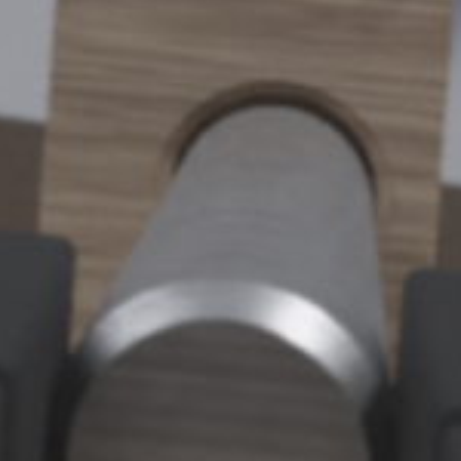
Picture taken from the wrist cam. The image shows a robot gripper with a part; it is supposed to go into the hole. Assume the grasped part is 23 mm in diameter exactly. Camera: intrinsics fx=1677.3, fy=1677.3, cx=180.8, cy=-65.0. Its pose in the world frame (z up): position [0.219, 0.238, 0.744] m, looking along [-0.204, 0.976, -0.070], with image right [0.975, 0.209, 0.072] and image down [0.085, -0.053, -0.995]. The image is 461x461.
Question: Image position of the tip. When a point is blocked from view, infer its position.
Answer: (272, 201)
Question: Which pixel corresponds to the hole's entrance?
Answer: (272, 201)
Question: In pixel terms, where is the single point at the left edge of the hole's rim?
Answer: (167, 199)
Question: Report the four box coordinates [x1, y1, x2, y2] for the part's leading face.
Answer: [193, 122, 352, 281]
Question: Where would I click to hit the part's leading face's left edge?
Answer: (192, 200)
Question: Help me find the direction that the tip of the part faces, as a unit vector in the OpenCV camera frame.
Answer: [0.09, -0.02, 1.00]
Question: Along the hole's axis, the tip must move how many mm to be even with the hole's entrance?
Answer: Unclear when looking along the axis: about 3 to 25 mm. A look from the side would settle it.
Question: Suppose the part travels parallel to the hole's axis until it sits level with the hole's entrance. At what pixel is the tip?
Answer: (274, 183)
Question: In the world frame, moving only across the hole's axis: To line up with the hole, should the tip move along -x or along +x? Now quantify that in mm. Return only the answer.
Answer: 0.0 mm
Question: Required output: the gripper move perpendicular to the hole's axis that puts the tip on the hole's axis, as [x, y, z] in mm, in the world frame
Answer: [0.0, 0.0, -2.2]
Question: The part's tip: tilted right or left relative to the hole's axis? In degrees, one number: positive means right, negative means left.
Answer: +1
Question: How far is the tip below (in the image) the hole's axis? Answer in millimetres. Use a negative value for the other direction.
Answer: -2.2
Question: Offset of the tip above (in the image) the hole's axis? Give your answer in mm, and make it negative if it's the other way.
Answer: +2.2
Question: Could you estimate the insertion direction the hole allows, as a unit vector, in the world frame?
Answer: [-0.13, 0.99, 0.00]
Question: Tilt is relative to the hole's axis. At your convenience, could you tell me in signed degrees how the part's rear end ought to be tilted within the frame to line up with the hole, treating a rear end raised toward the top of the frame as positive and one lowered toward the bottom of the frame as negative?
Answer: -3°
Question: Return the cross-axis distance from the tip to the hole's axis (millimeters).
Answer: 2.2 mm
